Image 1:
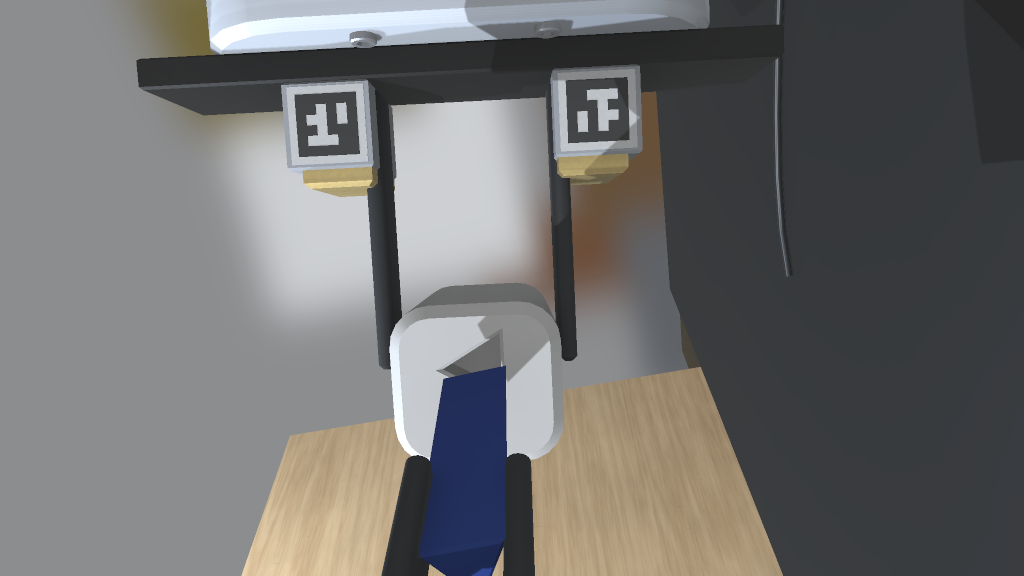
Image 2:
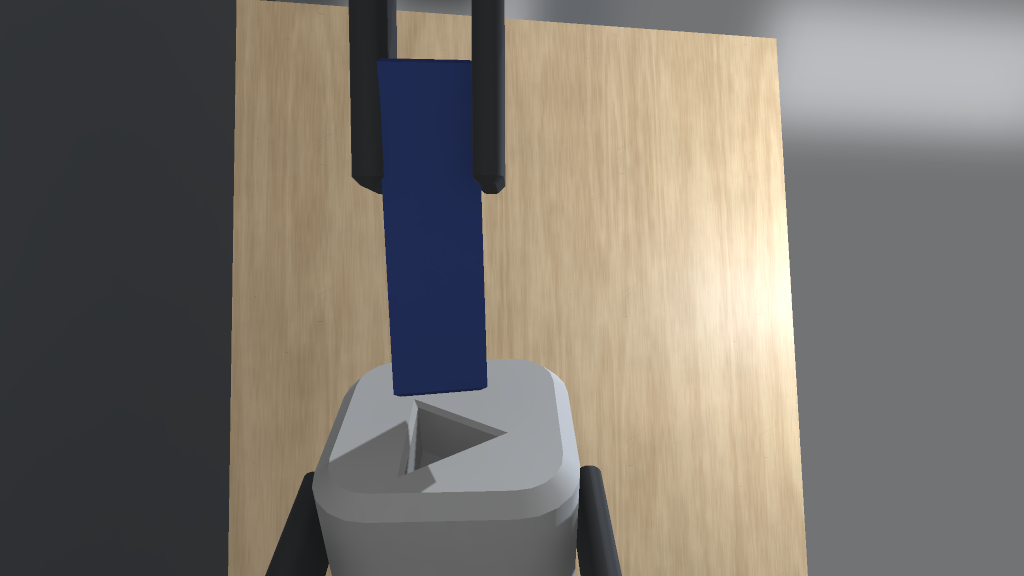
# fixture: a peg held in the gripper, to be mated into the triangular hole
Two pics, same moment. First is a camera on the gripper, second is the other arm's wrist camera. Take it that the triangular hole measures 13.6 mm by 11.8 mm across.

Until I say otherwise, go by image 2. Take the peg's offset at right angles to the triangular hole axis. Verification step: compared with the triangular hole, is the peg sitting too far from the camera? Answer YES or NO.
YES
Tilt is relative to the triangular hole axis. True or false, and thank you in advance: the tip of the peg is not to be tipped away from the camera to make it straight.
False
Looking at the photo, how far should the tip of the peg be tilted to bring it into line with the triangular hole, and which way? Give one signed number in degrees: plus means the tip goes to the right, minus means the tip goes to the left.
2°
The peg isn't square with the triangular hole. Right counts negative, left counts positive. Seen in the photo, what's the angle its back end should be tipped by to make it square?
2°
